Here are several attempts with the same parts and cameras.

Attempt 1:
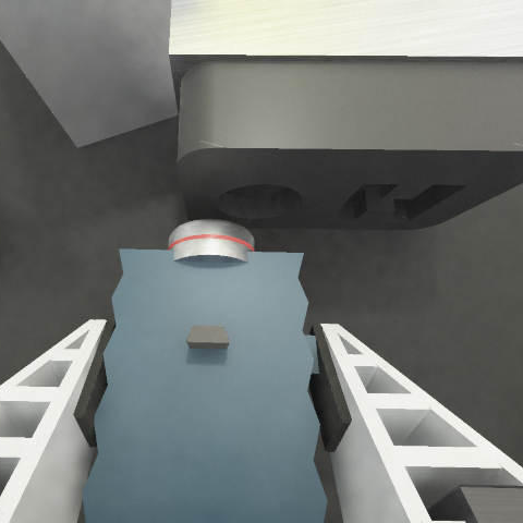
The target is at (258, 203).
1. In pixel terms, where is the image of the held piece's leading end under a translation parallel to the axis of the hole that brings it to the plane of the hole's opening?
(212, 204)

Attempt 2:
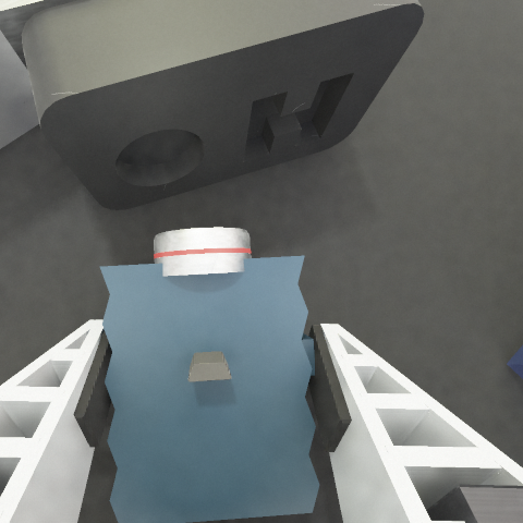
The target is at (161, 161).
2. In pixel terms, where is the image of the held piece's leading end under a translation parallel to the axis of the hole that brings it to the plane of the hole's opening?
(176, 158)

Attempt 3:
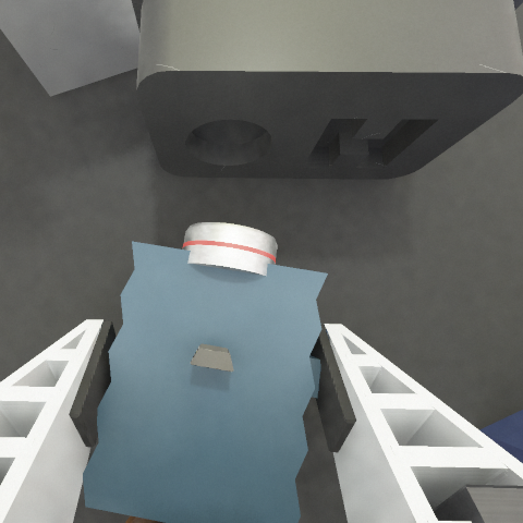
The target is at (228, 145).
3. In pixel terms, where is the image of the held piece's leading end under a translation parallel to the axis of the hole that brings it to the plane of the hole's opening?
(232, 142)

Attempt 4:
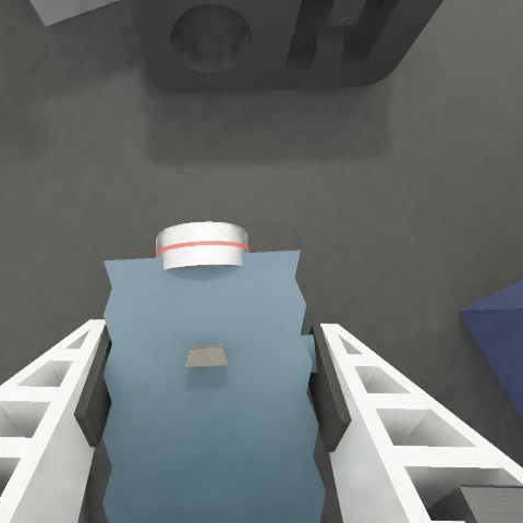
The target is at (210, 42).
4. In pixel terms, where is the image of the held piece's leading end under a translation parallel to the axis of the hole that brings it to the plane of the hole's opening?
(200, 38)
